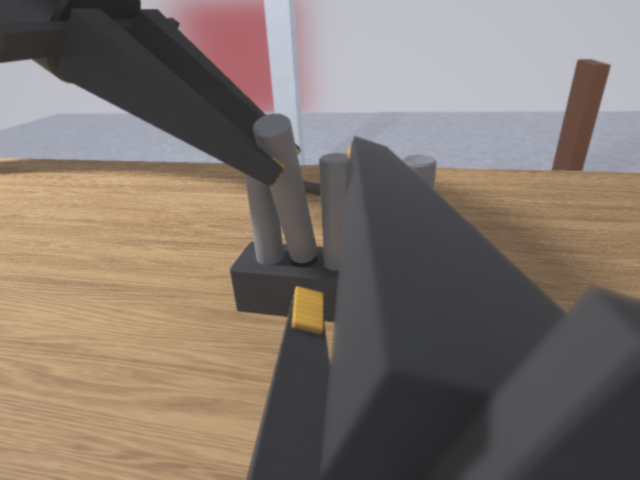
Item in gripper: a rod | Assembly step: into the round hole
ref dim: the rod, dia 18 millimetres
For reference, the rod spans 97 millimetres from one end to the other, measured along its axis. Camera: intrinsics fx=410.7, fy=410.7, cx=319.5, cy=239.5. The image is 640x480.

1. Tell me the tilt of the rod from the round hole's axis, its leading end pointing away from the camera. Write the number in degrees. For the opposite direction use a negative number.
20

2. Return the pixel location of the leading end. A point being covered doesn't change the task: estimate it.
(303, 252)

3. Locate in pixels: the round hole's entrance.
(303, 259)

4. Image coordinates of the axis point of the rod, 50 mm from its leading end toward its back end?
(289, 196)

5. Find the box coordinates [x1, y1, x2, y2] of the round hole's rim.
[289, 252, 317, 267]

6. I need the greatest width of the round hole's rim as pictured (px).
29 px

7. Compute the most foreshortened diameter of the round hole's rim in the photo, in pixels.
15 px

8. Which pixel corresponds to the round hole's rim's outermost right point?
(317, 258)

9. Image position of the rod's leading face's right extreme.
(315, 251)

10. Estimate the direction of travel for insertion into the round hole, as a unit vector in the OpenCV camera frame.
[0.05, 0.88, 0.48]

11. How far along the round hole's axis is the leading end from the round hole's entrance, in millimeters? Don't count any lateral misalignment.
4.4 mm
